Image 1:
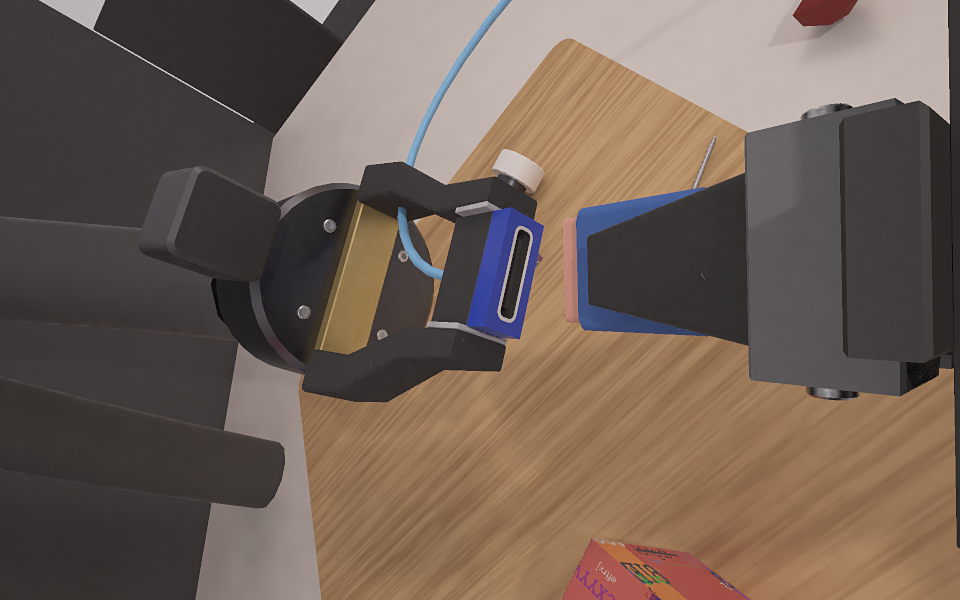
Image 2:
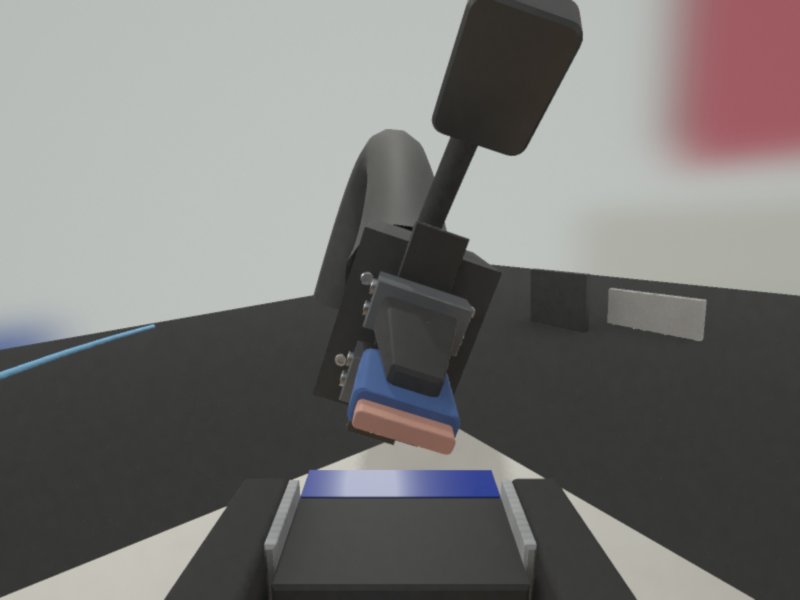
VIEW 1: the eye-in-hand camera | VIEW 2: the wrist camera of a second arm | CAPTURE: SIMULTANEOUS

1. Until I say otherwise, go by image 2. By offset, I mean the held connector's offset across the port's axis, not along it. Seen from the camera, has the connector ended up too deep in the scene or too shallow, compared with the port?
Too shallow
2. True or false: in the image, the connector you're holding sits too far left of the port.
False
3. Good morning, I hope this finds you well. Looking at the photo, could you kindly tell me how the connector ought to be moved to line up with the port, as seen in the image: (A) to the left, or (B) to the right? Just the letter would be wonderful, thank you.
A
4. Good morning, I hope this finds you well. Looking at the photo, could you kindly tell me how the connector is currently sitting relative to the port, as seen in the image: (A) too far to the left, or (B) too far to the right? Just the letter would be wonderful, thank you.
B
